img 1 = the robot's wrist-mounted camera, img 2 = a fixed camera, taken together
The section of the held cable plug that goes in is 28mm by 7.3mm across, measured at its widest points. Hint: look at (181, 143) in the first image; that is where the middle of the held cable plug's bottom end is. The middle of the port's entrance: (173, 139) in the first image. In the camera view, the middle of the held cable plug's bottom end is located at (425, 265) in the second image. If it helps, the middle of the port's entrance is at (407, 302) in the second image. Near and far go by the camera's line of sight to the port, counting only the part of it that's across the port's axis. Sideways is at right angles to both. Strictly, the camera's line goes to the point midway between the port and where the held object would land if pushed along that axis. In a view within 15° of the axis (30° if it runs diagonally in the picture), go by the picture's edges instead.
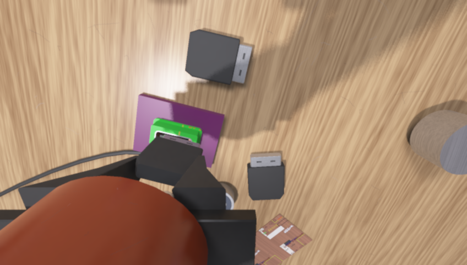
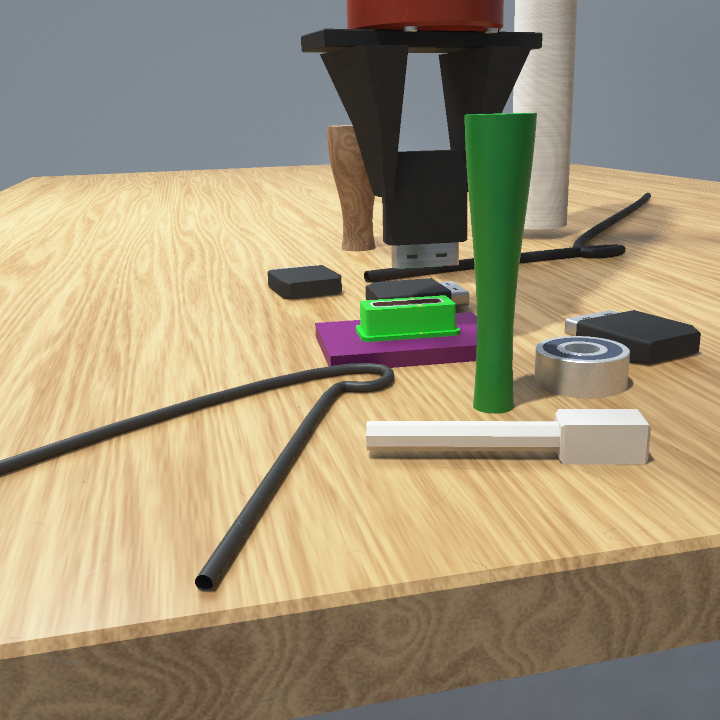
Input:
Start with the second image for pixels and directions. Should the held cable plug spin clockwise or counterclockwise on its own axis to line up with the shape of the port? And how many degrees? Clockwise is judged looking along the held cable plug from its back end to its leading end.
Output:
Counterclockwise, 2°
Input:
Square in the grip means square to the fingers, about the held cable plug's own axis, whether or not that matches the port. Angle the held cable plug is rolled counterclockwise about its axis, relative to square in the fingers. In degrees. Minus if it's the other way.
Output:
-17
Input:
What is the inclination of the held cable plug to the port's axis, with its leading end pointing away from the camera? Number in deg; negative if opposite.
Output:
-1
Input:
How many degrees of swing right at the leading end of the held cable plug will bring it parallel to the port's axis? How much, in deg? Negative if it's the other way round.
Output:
0
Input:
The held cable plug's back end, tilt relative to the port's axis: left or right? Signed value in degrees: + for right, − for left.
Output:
0
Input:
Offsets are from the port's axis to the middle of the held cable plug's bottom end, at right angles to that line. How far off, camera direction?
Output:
8 mm too far from the camera.
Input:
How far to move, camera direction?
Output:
8 mm toward the camera.
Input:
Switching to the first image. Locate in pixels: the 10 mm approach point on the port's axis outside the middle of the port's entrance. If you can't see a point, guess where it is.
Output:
(169, 144)
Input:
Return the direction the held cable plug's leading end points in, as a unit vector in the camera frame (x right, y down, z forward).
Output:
[0.00, -0.34, 0.94]
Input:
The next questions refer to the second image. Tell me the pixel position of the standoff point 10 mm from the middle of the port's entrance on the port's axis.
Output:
(406, 278)
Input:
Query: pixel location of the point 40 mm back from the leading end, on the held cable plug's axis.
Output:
(424, 167)
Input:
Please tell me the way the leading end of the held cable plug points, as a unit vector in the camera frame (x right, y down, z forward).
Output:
[0.03, 0.96, 0.28]
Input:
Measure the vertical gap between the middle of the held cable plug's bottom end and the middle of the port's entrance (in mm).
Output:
14 mm
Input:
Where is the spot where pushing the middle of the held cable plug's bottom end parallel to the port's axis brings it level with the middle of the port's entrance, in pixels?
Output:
(425, 298)
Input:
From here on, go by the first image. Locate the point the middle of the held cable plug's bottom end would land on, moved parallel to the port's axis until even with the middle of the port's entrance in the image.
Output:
(185, 136)
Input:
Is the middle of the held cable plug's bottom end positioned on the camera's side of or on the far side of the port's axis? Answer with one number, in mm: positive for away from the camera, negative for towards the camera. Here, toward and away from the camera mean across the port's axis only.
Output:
-8
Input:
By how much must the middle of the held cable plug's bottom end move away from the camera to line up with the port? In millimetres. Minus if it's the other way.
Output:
8
